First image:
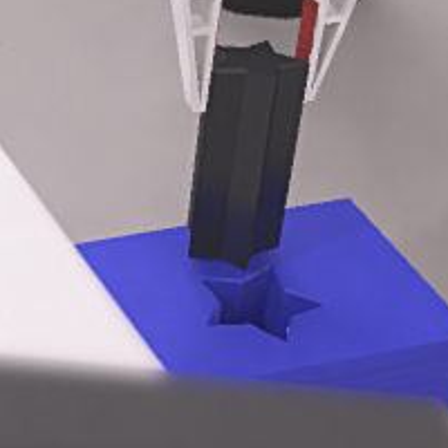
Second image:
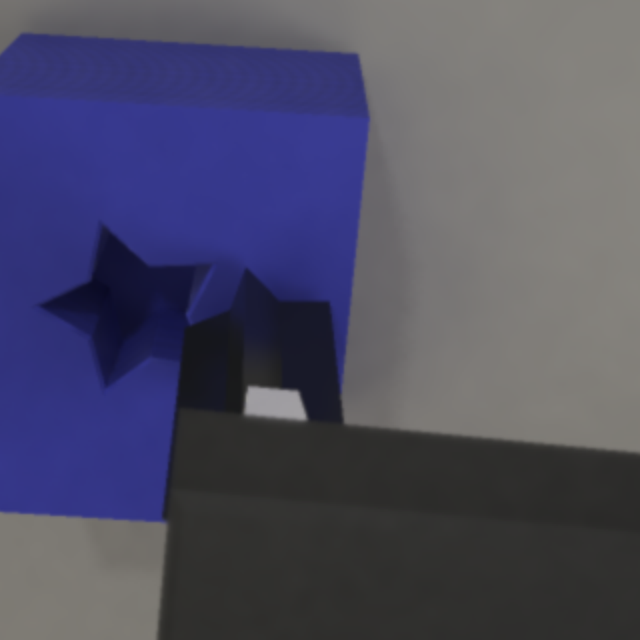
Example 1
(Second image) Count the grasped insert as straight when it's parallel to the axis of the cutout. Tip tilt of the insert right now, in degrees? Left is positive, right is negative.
+2°
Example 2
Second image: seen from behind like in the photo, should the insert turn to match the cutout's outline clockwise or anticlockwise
anticlockwise
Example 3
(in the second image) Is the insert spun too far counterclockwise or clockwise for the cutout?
Clockwise
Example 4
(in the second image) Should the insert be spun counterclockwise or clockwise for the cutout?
Counterclockwise
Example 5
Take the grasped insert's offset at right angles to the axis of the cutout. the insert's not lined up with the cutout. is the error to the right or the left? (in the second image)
to the right
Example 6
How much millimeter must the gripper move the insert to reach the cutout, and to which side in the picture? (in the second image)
21.4 mm to the left
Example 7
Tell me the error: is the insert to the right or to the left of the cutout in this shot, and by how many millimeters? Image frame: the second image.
To the right, 21.4 millimeters
